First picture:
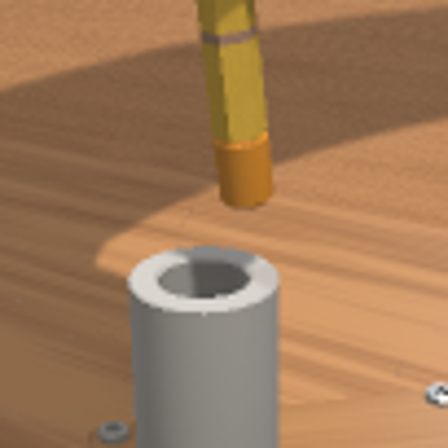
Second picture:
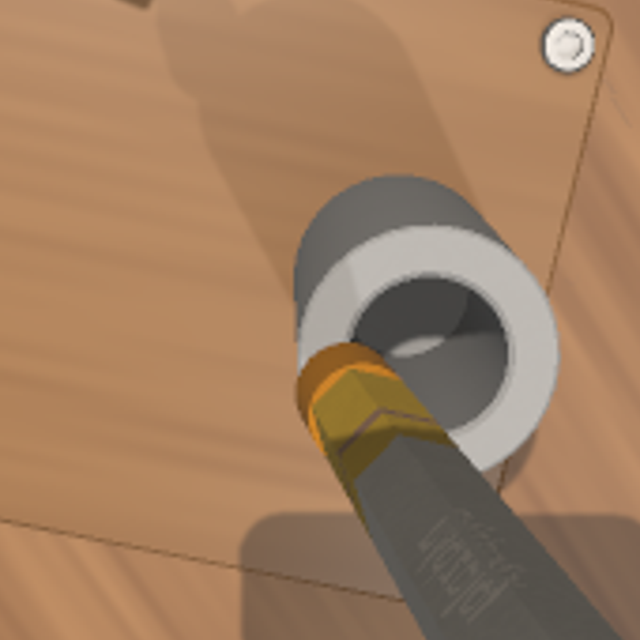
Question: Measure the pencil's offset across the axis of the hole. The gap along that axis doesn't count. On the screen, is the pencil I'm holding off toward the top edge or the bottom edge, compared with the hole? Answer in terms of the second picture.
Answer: bottom
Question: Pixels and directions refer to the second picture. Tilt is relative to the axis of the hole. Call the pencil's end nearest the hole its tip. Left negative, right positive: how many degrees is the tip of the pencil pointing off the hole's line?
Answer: -6°
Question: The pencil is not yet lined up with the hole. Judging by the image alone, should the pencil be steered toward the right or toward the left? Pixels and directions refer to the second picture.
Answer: Toward the right
